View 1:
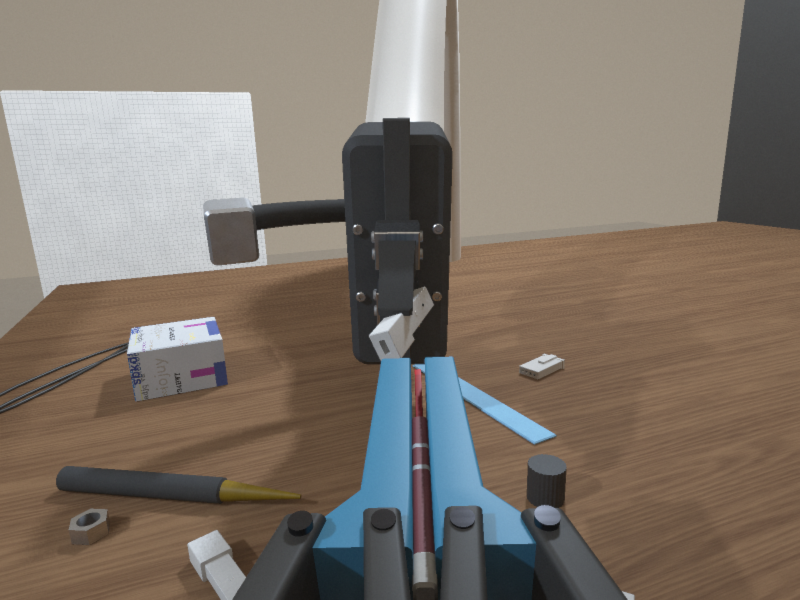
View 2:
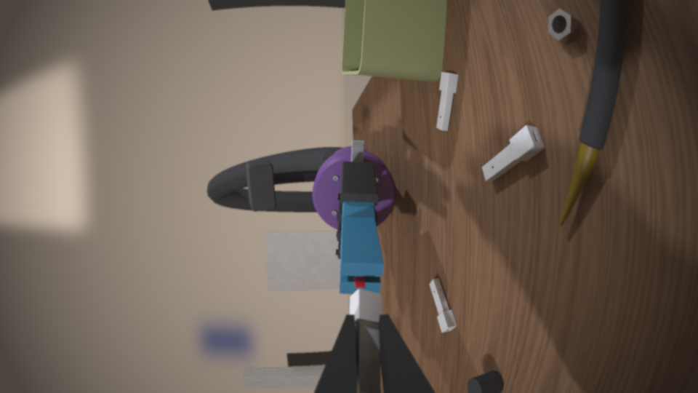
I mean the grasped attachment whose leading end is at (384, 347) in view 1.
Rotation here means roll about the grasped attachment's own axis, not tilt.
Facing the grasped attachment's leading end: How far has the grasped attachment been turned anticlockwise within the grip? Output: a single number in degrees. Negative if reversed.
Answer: 25
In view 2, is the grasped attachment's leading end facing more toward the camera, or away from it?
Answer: Away
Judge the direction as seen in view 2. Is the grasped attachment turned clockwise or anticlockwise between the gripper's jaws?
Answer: Clockwise
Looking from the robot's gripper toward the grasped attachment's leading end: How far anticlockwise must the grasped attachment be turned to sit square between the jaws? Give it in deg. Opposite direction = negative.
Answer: 25
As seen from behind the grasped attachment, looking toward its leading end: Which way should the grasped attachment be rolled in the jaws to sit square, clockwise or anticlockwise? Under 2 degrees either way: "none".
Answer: Anticlockwise
